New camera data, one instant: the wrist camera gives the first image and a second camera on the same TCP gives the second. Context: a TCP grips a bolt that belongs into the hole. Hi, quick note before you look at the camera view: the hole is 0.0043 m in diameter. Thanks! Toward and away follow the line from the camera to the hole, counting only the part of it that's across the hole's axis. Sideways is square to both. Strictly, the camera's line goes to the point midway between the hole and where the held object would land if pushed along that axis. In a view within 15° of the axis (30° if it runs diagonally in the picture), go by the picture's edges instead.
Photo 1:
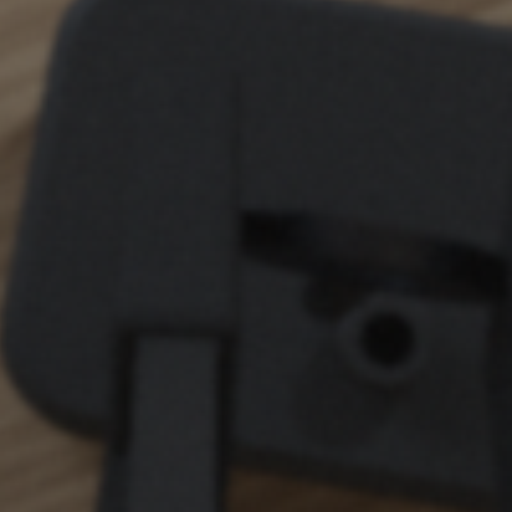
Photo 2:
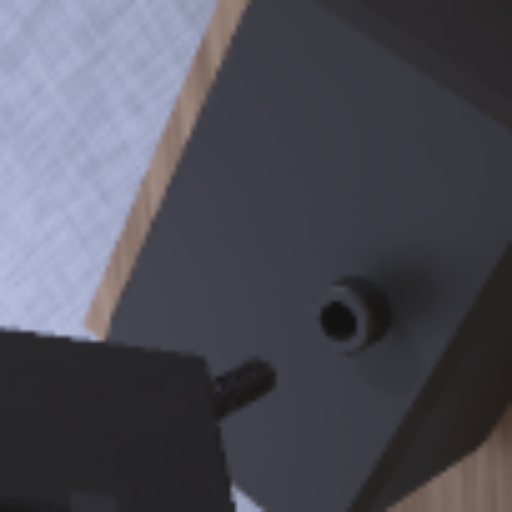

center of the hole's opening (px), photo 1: [387, 339]
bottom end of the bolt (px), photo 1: [328, 297]
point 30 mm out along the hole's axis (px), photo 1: [431, 312]
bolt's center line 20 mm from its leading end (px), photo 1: [350, 274]
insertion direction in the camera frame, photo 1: [0.03, 0.12, 0.99]
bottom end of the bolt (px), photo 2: [260, 375]
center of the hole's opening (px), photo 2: [338, 321]
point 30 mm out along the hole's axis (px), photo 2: [156, 419]
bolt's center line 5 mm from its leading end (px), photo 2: [231, 391]
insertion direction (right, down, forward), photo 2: [0.72, -0.34, 0.60]
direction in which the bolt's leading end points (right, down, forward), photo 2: [0.72, -0.34, 0.60]
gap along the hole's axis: 7.7 mm
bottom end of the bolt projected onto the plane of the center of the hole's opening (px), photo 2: [304, 352]
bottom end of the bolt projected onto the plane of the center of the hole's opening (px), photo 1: [320, 304]
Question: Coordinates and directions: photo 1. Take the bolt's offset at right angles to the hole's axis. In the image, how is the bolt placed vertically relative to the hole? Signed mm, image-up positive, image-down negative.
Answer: +2.7 mm
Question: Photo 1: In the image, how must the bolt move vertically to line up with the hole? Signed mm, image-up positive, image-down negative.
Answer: -2.7 mm
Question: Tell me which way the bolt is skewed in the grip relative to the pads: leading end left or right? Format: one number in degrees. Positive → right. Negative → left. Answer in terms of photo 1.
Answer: 0
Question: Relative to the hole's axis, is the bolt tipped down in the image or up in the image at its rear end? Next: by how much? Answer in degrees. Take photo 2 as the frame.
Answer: 0 deg
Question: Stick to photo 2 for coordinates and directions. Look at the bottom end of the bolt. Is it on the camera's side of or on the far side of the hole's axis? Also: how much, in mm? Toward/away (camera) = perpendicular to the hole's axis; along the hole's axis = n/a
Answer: far side, 5.6 mm
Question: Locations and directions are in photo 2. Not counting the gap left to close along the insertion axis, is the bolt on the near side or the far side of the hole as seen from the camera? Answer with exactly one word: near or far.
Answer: far
